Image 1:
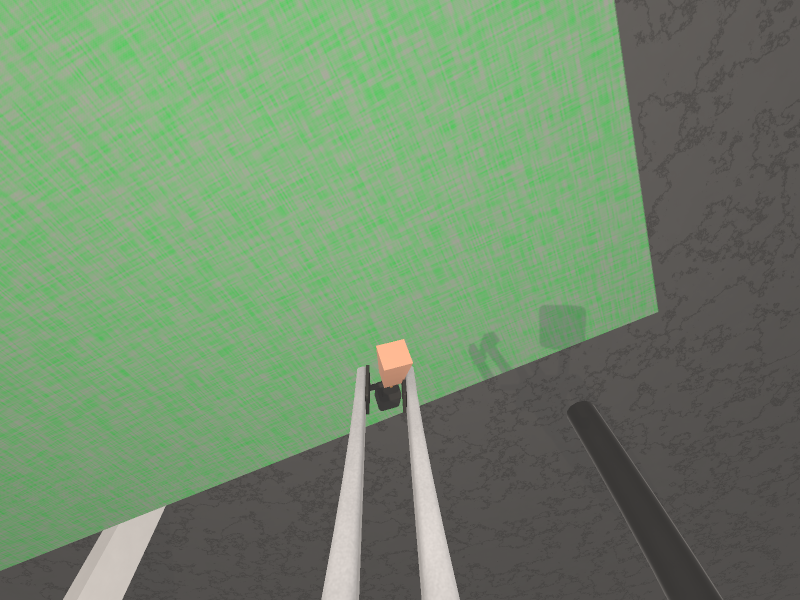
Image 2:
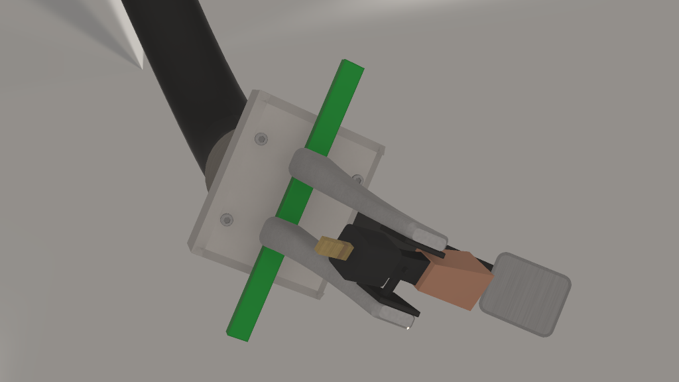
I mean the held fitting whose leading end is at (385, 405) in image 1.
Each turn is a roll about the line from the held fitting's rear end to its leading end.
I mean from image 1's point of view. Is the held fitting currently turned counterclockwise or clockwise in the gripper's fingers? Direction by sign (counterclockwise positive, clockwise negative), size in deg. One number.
16

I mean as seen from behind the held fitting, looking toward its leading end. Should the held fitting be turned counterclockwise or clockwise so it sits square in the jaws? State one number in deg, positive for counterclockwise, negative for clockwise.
-16

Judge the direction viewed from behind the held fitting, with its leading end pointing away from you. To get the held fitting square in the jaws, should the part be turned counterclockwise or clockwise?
clockwise

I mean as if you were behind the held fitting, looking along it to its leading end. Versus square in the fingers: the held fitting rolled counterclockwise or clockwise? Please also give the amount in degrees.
16° counterclockwise
